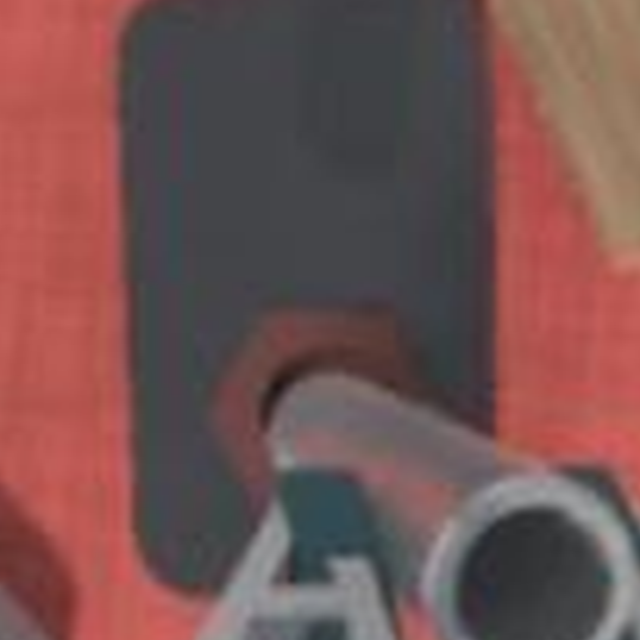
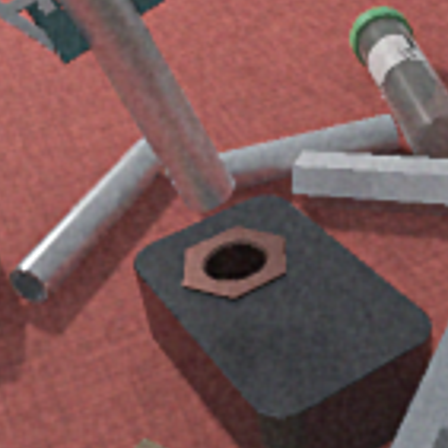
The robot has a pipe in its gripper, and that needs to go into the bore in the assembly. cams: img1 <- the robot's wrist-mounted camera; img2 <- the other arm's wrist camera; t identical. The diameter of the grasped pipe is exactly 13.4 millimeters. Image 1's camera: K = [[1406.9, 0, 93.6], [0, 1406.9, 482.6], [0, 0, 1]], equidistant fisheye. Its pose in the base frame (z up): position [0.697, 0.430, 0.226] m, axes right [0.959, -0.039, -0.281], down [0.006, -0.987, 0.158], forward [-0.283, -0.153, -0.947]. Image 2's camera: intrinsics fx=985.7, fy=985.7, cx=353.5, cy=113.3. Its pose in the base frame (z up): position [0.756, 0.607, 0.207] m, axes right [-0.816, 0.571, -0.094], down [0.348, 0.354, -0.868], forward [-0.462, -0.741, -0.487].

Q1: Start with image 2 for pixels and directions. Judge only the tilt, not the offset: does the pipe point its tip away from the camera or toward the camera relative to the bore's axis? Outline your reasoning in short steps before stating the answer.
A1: If it were straight, the pipe would be seen about 58° from end-on
It's seen about 53° from end-on
Its back end leans 58 - 53 = 5° toward the camera, so its tip points away from the camera
=> away

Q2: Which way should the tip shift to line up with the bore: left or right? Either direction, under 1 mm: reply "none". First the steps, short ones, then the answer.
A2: Tip at [209, 192], bore at [235, 260]
Gap along the axis ≈ 23.6 mm
Pushed straight in, it lands at [224, 266]
Its miss has a component of 11.5 px left
Scale that way ≈ 3.85 px/mm
Offset = 11.5 / 3.85 = 3.0 mm
=> right

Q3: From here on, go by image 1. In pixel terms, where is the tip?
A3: [330, 433]

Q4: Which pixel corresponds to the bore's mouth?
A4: [324, 415]

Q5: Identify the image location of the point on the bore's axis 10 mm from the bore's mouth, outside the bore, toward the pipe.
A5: [314, 424]

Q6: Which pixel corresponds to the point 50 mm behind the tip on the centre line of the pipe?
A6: [439, 515]

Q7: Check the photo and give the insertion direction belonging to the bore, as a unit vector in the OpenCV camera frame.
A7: [0.28, -0.16, 0.95]

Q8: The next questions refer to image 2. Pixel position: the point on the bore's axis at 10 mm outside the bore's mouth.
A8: [229, 229]

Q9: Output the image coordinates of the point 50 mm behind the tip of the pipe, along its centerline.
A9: [116, 35]

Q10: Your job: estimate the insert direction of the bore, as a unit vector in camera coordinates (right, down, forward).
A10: [0.09, 0.87, 0.49]

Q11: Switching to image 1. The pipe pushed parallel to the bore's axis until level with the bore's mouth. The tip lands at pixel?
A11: [351, 410]

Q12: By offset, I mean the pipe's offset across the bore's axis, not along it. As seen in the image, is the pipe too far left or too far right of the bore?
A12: Too far right

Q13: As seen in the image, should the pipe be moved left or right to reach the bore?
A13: Left
